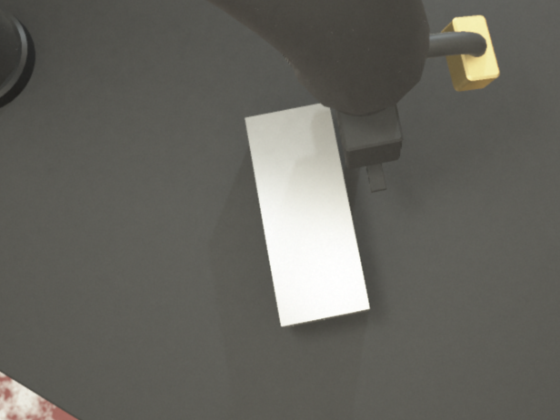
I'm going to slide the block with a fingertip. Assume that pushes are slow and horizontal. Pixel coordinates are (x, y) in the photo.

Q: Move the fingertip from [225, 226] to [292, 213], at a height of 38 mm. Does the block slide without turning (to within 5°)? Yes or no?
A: Yes
